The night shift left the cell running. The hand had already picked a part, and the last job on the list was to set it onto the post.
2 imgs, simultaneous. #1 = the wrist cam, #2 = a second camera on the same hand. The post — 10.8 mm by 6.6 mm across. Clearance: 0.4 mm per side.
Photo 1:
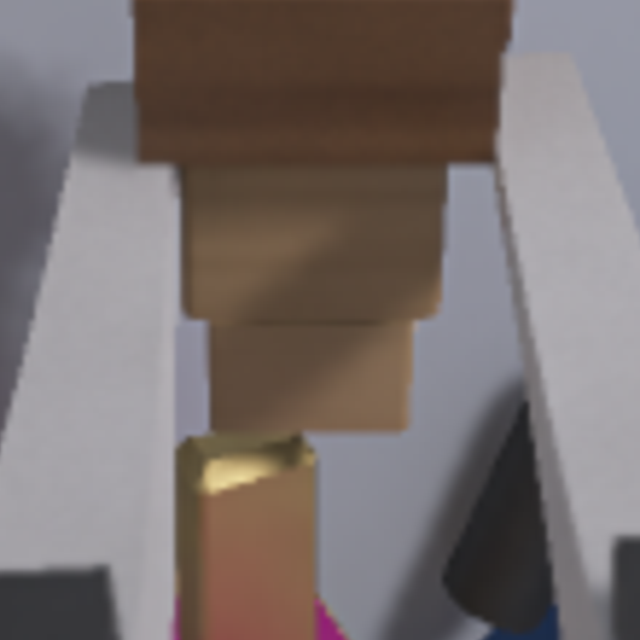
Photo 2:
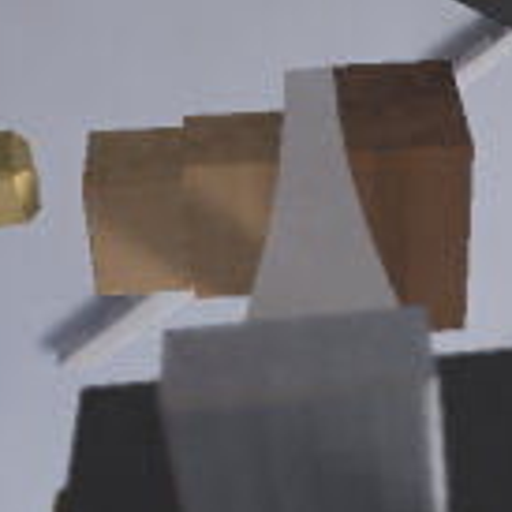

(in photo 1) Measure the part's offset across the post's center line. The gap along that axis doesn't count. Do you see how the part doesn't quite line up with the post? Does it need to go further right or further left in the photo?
It needs to go further left.
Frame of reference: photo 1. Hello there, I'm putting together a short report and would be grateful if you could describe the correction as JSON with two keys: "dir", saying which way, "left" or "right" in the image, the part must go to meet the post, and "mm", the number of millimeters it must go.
{"dir": "left", "mm": 5.2}
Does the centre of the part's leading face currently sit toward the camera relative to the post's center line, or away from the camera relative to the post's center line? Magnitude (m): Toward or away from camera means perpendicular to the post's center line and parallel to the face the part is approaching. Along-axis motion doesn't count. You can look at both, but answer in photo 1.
0.0010 m toward
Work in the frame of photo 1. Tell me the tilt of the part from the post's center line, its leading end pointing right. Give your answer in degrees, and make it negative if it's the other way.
-1
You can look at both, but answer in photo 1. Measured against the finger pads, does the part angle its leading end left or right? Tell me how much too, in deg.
4° left
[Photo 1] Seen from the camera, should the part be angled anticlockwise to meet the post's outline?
Yes
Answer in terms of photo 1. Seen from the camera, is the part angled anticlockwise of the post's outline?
No
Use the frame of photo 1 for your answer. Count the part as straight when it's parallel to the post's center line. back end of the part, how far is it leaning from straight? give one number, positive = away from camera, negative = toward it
-4°
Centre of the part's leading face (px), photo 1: (307, 386)
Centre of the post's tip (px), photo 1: (243, 437)
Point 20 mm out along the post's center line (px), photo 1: (238, 228)
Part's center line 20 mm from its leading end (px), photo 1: (311, 180)
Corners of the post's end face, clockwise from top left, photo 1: (185, 436), (279, 409), (301, 438), (205, 466)
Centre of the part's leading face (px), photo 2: (92, 213)
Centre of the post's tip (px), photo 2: (34, 175)
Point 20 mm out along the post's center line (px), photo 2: (214, 156)
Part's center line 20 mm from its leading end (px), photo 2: (270, 204)
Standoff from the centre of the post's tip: 0.0057 m
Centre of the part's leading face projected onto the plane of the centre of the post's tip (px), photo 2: (41, 218)
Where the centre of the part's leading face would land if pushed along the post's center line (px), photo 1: (307, 444)
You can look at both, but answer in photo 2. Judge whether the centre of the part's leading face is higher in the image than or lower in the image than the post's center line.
Lower
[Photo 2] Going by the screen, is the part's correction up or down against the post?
The correction is up on the screen.
